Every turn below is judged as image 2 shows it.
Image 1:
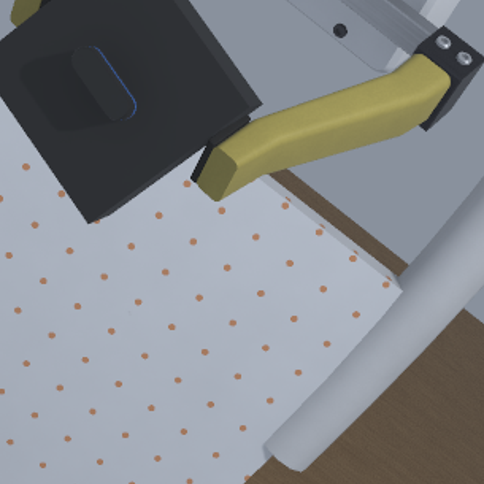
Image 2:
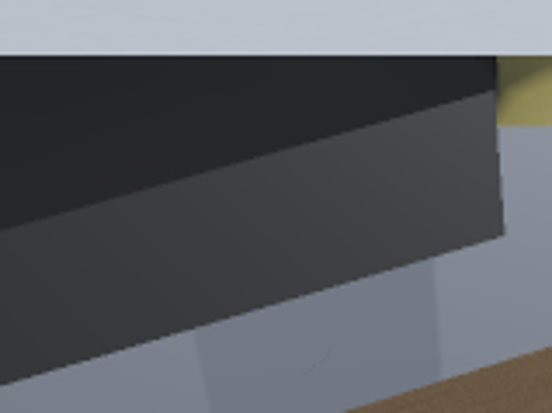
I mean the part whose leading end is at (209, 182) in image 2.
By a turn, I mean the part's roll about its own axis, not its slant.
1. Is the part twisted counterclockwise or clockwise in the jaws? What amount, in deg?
Counterclockwise, 16°

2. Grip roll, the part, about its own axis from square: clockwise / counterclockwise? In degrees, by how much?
Counterclockwise, 16°

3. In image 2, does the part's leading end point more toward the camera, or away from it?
Away

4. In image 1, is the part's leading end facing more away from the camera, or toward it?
Toward
